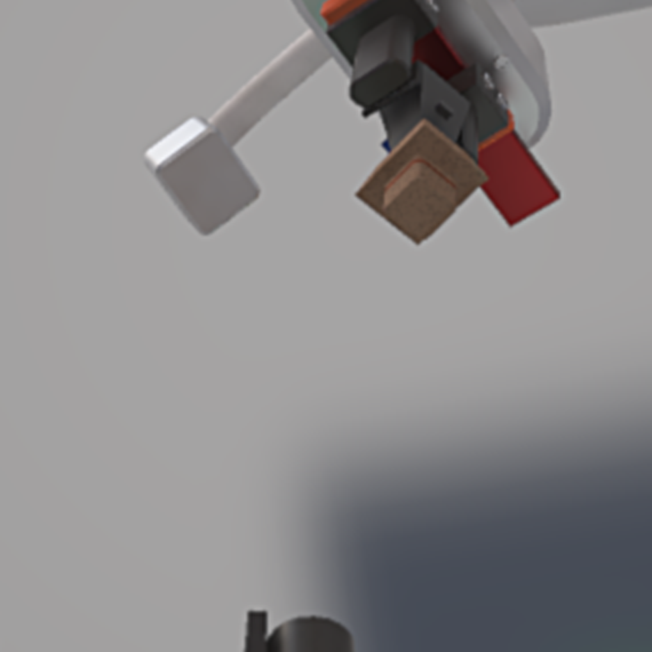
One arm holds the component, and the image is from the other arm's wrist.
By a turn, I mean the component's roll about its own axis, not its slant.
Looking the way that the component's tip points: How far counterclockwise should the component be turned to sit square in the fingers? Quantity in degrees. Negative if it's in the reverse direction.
13
